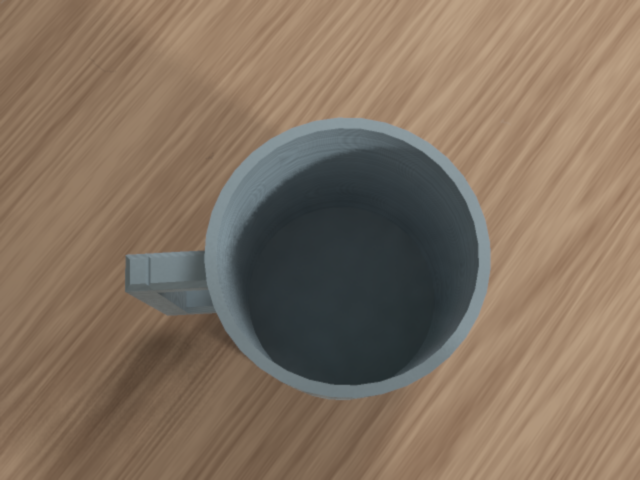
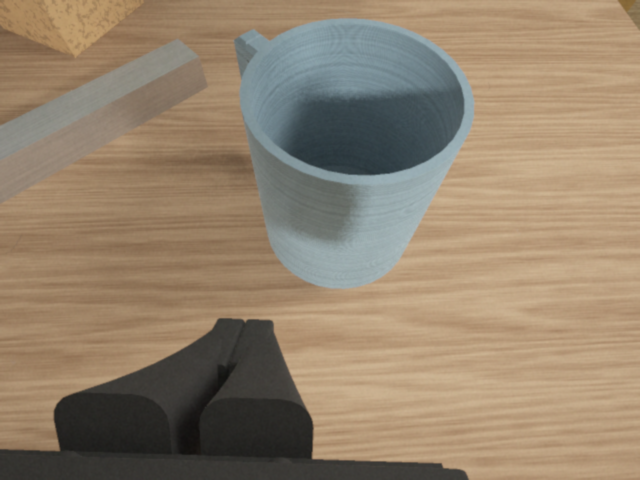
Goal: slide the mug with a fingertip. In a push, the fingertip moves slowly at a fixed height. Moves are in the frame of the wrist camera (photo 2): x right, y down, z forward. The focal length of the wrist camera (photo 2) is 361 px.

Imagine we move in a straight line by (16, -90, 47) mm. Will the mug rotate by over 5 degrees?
Yes

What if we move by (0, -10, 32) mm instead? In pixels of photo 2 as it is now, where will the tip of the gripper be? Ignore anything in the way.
(261, 291)

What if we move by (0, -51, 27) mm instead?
(259, 188)

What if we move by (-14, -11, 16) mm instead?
(217, 293)

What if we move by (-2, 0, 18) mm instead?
(249, 322)

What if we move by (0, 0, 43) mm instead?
(265, 309)

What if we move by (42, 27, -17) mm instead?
(385, 449)

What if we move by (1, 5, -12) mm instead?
(239, 362)

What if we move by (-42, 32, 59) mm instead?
(183, 368)
